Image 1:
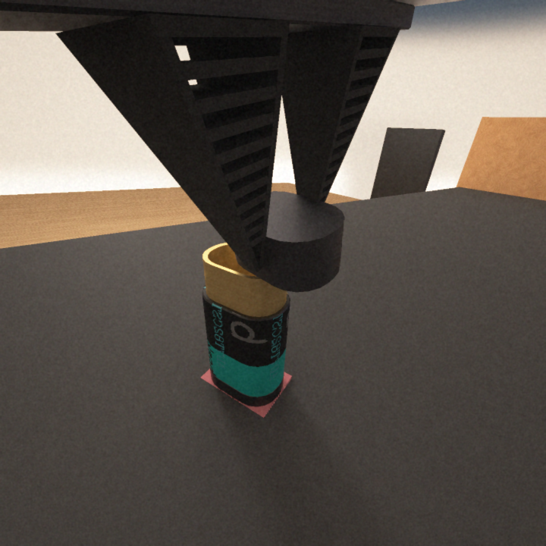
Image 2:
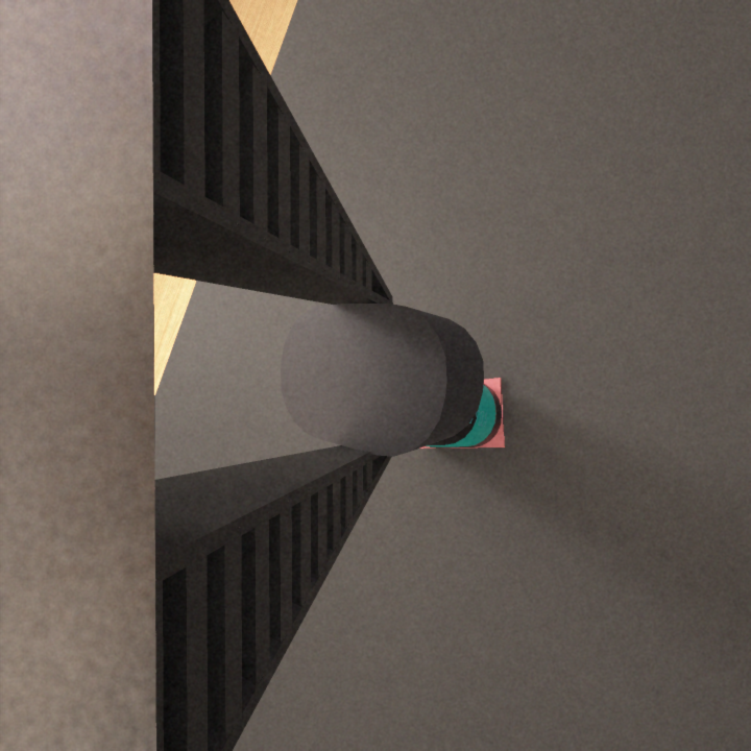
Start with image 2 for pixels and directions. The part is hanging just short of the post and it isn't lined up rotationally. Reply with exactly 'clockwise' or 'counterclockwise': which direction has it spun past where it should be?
clockwise
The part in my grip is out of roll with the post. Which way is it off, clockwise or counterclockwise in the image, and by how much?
Clockwise, by 13°.
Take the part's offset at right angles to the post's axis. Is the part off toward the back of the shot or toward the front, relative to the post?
Toward the front
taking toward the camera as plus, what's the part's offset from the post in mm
+17.2 mm
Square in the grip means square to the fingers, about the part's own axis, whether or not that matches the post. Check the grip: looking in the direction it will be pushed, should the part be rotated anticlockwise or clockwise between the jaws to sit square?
It should be rotated anticlockwise between the jaws.
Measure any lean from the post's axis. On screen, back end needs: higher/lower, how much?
Higher, 11°
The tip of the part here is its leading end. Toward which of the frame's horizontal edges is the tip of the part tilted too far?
Toward the top edge
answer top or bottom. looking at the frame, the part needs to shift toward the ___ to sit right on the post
bottom
